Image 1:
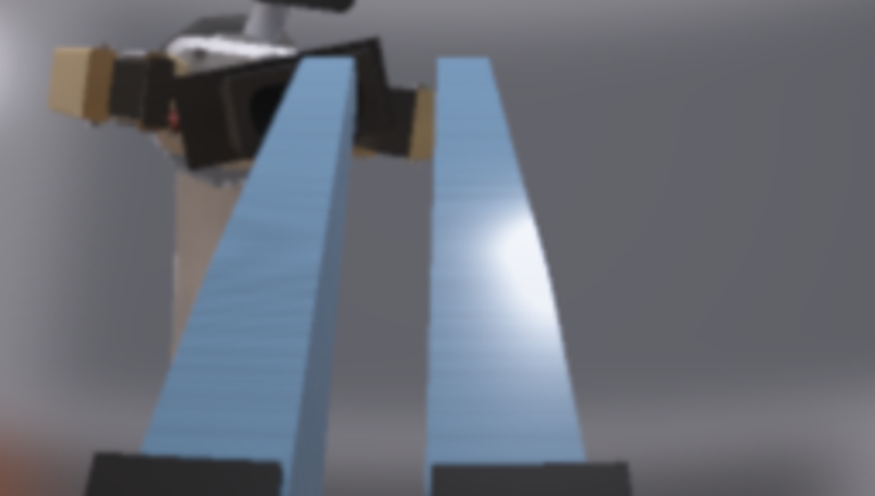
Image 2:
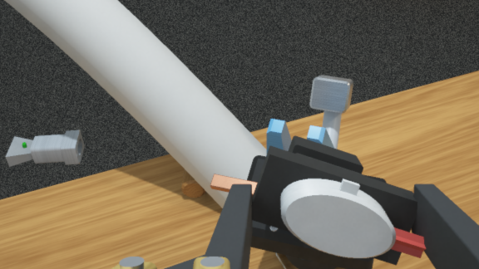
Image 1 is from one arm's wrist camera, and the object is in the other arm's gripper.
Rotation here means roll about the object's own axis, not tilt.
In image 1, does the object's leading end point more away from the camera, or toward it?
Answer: Toward

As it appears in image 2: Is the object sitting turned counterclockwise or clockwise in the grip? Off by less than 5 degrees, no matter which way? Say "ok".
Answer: Clockwise
